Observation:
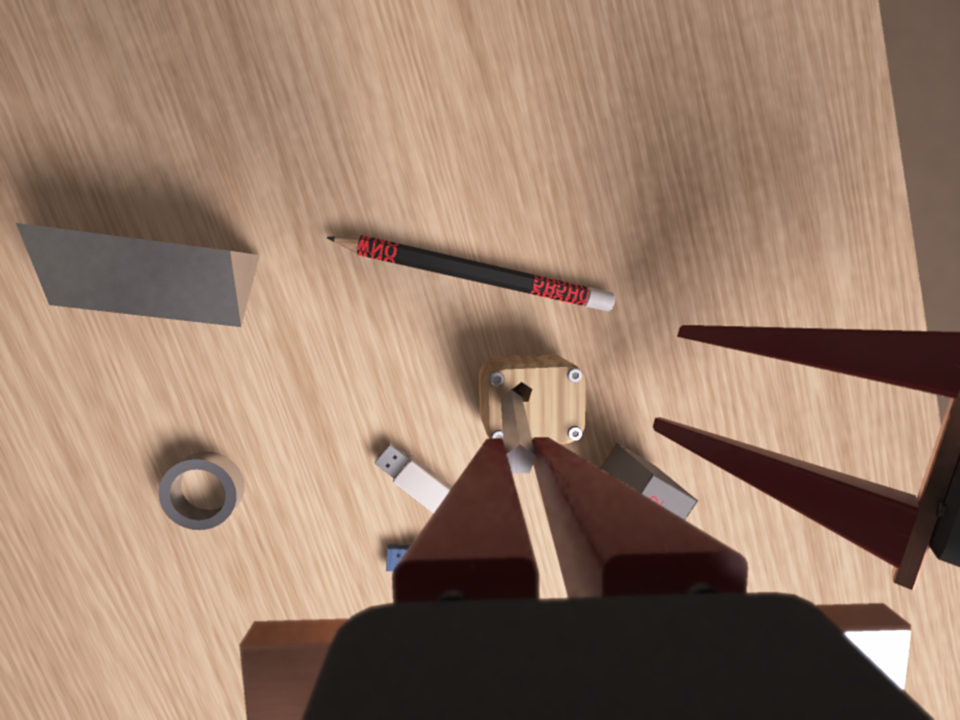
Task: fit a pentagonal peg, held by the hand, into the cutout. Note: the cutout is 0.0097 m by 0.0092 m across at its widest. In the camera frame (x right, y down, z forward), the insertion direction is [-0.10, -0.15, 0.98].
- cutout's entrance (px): [521, 393]
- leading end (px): [511, 400]
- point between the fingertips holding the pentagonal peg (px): [517, 449]
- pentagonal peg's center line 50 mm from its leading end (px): [516, 436]
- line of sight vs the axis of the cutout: 16°
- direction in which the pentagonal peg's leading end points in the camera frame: [0.02, -0.17, 0.99]
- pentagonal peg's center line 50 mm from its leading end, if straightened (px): [533, 433]
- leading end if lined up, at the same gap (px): [522, 393]
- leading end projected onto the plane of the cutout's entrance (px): [510, 399]
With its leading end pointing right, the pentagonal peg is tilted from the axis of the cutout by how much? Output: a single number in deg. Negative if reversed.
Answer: 7
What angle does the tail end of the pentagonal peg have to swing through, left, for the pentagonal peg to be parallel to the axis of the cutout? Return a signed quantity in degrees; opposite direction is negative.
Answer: -7
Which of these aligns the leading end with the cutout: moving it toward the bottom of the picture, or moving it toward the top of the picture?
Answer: up
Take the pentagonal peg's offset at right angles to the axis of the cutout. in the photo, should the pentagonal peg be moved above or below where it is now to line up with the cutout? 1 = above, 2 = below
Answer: 1
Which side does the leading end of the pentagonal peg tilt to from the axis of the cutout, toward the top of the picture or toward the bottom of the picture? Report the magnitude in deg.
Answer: up, 1°
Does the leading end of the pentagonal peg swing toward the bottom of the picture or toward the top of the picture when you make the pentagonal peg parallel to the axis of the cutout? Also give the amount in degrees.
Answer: down, 1°
